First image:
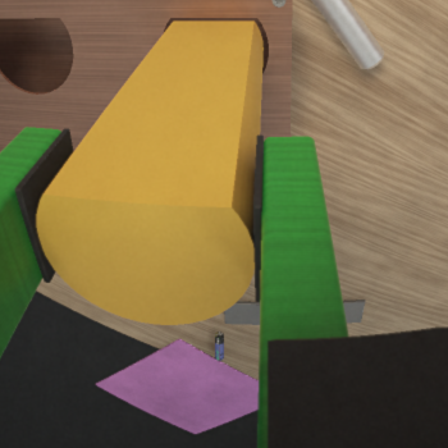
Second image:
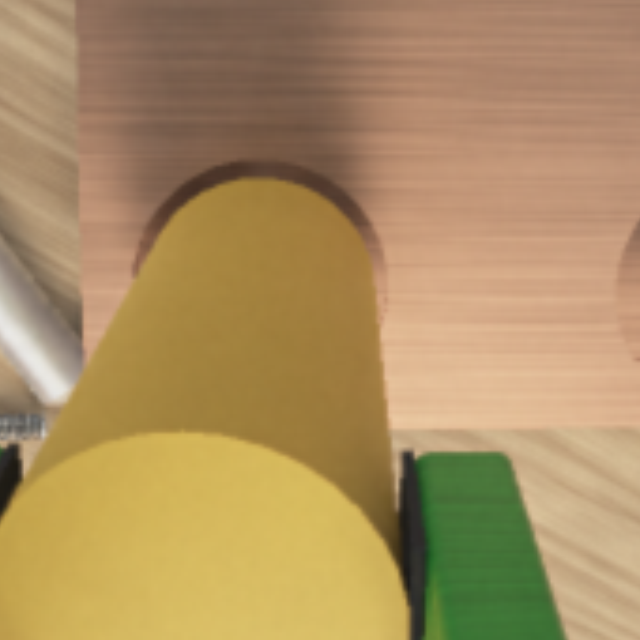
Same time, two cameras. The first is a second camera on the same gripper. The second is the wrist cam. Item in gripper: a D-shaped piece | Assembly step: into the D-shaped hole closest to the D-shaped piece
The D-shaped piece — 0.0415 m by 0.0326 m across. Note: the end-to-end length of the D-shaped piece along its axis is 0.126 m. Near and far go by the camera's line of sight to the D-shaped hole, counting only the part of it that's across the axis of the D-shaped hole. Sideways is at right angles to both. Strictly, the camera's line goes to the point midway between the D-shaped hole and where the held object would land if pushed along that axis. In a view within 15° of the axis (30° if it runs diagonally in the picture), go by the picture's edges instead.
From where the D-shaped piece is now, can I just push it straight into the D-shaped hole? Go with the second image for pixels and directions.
Yes. It's lined up and straight, so slide it straight in.
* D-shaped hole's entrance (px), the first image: [214, 50]
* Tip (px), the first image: [214, 48]
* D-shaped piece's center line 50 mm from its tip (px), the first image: [197, 94]
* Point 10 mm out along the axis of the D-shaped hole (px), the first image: [211, 57]
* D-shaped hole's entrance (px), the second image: [260, 285]
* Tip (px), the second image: [260, 291]
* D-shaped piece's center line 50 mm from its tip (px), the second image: [241, 379]
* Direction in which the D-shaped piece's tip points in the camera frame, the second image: [0.00, -0.18, 0.98]
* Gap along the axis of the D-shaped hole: 0 mm
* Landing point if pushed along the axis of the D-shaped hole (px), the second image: [260, 291]
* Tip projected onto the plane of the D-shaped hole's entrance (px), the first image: [214, 47]
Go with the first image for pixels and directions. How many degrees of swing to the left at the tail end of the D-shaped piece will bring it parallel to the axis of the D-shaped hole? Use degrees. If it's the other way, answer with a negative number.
0
